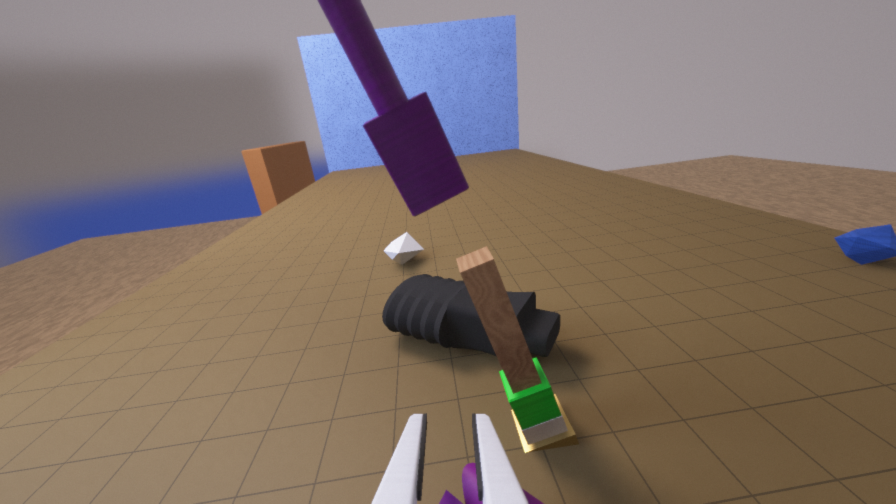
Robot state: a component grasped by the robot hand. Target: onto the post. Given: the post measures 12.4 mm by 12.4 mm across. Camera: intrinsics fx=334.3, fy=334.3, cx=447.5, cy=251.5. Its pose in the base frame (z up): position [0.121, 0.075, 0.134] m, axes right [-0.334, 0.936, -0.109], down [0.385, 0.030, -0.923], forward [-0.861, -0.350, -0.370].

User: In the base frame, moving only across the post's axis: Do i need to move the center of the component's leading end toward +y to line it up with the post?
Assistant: No
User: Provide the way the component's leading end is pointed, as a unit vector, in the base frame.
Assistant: [-0.21, 0.27, -0.94]
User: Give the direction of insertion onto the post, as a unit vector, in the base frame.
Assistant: [-0.11, 0.25, -0.96]
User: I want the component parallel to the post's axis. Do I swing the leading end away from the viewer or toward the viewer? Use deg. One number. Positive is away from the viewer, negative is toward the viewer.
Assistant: -4.3
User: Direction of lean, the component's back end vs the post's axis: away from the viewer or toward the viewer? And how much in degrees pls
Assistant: 4.3° toward
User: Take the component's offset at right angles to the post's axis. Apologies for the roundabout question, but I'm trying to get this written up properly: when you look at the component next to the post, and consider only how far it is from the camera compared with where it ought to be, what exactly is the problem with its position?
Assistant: It's too close to the camera
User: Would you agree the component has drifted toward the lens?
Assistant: Yes
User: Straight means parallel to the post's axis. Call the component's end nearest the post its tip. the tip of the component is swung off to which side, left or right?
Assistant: right
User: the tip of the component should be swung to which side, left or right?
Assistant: left
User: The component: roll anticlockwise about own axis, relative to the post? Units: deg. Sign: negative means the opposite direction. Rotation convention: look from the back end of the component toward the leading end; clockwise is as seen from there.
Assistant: 3.7
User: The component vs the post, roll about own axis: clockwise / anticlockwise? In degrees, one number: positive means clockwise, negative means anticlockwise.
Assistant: -3.7
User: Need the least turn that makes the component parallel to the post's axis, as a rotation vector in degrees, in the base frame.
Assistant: [-1, -5, -1]
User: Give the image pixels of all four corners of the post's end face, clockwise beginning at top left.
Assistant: (456, 258), (486, 246), (493, 258), (459, 272)
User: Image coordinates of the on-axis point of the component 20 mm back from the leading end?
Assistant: (402, 126)
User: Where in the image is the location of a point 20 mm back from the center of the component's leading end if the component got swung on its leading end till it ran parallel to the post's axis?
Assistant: (406, 124)
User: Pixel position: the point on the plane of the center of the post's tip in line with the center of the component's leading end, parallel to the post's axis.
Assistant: (474, 282)
